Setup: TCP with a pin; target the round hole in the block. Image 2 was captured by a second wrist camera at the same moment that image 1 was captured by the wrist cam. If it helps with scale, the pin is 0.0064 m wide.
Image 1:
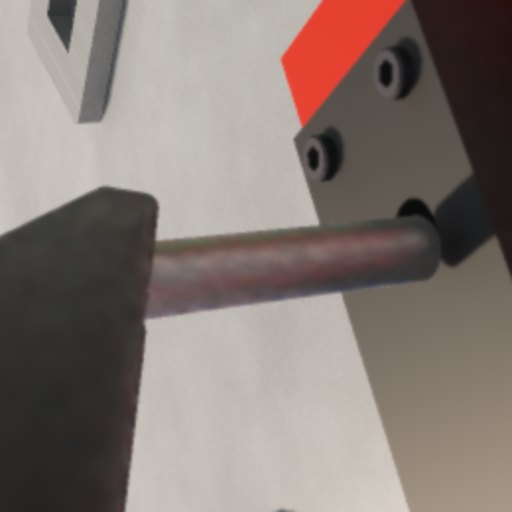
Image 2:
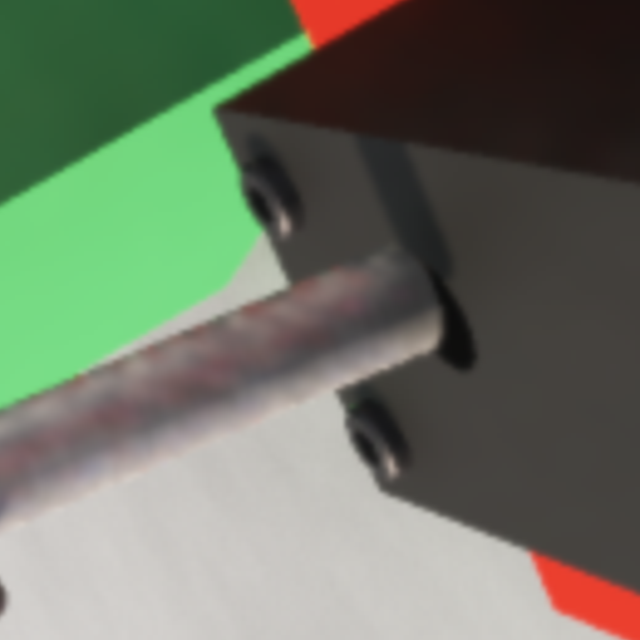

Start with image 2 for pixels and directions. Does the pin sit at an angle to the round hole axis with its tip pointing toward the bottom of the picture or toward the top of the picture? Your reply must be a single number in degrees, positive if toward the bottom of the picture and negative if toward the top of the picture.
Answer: 7

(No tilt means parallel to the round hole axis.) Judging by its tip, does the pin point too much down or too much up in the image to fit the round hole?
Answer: down

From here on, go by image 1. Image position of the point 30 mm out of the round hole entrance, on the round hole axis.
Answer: [136, 265]

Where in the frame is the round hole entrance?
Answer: [415, 236]

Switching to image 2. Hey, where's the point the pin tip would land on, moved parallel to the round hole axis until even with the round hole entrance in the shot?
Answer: [438, 279]

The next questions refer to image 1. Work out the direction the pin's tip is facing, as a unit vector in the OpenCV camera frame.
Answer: [0.79, -0.09, 0.60]

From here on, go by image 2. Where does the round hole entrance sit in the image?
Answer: [435, 313]

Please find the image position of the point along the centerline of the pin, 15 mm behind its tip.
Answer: [186, 391]

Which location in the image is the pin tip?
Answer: [408, 296]

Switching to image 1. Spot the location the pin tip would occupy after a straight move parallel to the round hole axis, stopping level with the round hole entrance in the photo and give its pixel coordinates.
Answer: [435, 246]

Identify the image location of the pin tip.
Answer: [418, 248]

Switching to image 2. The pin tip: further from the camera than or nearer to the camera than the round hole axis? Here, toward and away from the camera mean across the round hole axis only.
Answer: Nearer

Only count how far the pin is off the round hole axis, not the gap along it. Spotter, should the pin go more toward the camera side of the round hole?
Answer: No

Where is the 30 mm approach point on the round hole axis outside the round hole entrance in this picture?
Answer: [4, 569]

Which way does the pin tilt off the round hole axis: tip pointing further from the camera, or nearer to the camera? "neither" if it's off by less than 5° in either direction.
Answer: Further

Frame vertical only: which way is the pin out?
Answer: Toward the top

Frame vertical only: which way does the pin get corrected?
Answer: Toward the bottom
